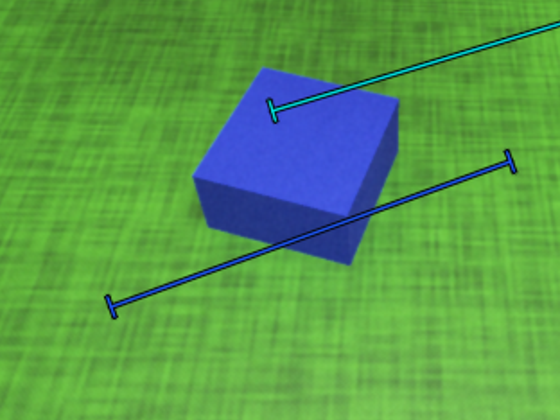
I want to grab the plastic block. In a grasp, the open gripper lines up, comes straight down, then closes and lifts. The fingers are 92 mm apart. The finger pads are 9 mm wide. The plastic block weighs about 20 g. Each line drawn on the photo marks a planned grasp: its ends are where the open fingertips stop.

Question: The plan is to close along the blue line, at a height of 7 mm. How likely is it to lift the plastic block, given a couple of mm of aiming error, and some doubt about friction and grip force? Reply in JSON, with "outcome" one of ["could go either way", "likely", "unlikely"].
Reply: {"outcome": "unlikely"}
